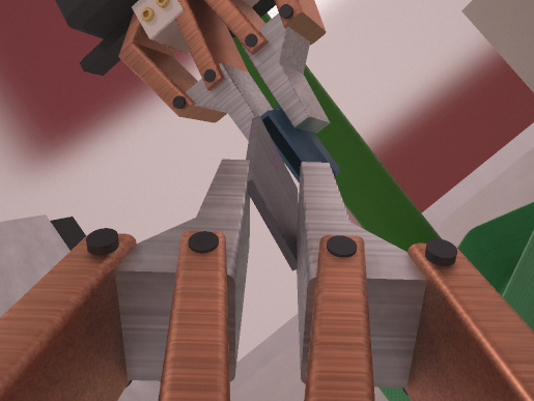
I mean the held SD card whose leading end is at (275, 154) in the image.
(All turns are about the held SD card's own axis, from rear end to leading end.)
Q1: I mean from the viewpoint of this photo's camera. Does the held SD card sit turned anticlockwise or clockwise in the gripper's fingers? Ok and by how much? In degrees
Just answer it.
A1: 27° anticlockwise
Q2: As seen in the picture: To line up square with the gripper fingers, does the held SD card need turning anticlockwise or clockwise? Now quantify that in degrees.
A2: 27° clockwise
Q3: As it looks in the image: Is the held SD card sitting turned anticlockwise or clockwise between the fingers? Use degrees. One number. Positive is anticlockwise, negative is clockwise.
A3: +27
